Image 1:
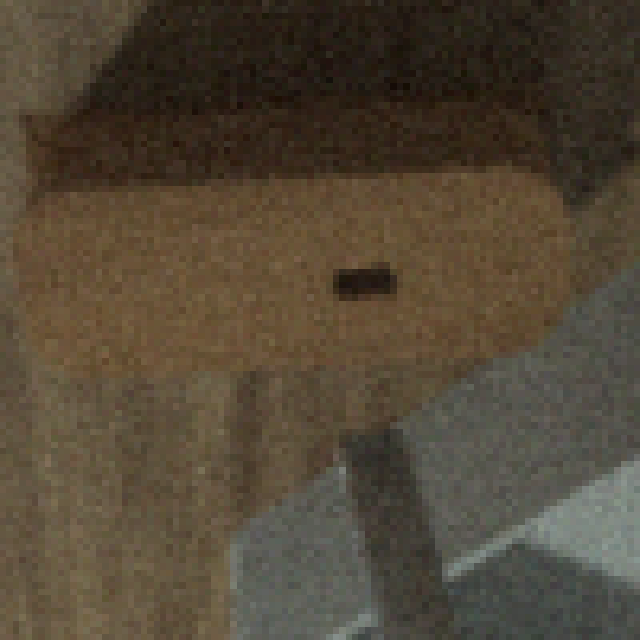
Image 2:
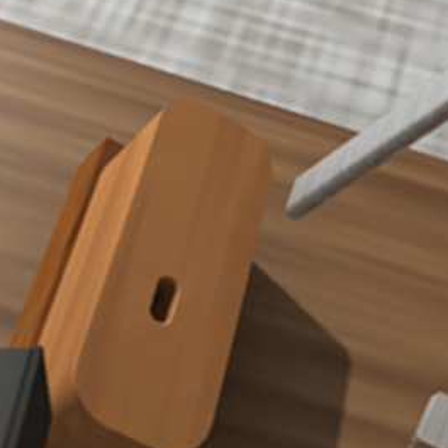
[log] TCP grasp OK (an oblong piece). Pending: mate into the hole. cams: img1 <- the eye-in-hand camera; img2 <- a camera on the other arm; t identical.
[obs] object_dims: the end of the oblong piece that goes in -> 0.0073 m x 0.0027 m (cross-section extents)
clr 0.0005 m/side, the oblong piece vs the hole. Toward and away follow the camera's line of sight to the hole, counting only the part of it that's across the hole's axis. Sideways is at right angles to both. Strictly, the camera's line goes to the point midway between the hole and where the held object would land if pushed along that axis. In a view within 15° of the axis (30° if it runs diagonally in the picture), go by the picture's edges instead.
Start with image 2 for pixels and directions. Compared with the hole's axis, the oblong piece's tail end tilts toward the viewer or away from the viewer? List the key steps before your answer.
If it were straight, the oblong piece would be seen about 44° from end-on
It's seen about 40° from end-on
Its tail end leans 44 - 40 = 4° toward the viewer, so its tip points away from the viewer
Final answer: toward
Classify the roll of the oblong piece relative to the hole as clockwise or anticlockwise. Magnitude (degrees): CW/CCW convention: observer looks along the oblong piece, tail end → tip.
3° clockwise
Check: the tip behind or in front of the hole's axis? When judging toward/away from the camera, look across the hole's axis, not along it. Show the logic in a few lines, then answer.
Image 2: tip at [298, 198], hole at [164, 299]
Image 1: tip at [371, 441], hole at [365, 283]
Let g be the gap along the axis, d the offset away from image 2's camera, and s the offset downward in image 2
s ≈ 0.0 mm
In image 2 it looks 23.6 mm out along the axis: 0.59 g + 0.81 d = 23.6
In image 1 it looks 16.0 mm out along the axis: 0.42 g - 0.49 d - 0.77 s = 16.0
Solving: g = 39.0 mm, d = 0.8 mm
Final answer: behind
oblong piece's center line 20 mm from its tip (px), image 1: [397, 552]
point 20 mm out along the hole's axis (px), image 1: [370, 358]
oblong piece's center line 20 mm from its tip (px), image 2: [378, 143]
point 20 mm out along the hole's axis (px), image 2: [227, 252]
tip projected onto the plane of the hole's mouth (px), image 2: [167, 297]
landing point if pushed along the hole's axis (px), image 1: [360, 280]
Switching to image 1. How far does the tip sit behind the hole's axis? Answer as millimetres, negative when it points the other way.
-0.4
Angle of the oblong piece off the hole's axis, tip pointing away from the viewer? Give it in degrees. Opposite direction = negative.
-1
